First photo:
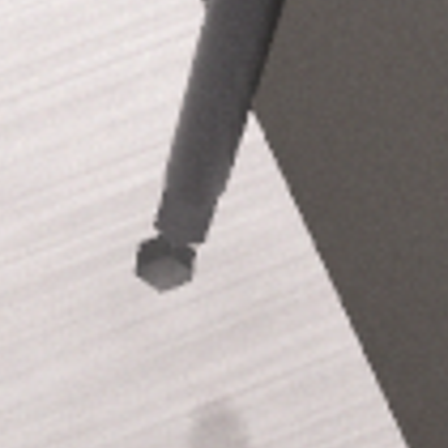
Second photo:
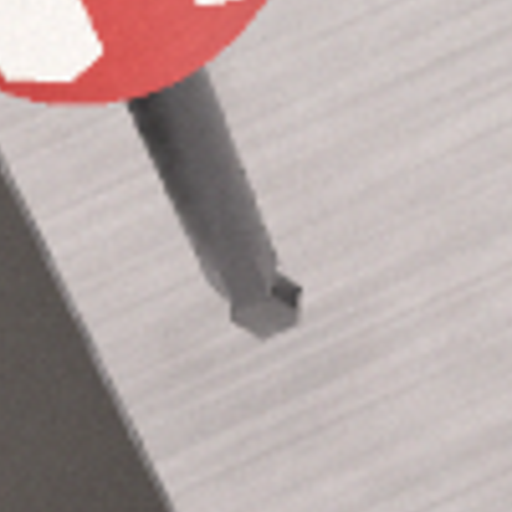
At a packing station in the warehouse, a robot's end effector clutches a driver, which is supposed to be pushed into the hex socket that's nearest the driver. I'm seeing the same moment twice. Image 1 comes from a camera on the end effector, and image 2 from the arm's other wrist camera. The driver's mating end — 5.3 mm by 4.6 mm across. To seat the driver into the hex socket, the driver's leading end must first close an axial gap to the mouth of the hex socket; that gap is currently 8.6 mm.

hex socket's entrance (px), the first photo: x=165, y=262
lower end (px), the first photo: x=183, y=223
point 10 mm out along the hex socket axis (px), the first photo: x=165, y=223
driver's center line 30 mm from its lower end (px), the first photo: x=226, y=69
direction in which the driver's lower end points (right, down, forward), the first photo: [-0.19, 0.32, 0.93]
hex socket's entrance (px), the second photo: x=265, y=303
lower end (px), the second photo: x=244, y=274
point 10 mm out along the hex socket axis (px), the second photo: x=264, y=260
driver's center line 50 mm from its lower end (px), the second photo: x=145, y=36
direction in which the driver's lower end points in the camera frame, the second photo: [0.21, 0.14, 0.97]
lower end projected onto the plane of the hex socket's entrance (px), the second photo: x=245, y=311
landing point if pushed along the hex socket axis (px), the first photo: x=182, y=256
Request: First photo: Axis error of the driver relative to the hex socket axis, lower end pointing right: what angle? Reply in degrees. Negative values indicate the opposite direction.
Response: -6
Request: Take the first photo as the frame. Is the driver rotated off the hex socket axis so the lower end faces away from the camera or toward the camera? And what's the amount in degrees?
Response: toward, 3°
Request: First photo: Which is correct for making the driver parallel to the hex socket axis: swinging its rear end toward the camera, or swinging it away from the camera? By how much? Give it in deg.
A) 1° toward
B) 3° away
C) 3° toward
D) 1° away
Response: C
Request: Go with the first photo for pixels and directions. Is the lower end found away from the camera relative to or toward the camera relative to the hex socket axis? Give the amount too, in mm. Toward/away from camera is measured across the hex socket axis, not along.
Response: away, 1 mm
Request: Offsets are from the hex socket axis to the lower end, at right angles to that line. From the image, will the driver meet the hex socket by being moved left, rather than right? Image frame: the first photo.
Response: Yes
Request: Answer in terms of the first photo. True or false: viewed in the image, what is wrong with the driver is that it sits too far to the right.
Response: True
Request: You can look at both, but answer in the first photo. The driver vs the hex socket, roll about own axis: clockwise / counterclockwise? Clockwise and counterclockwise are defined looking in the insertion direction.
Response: clockwise
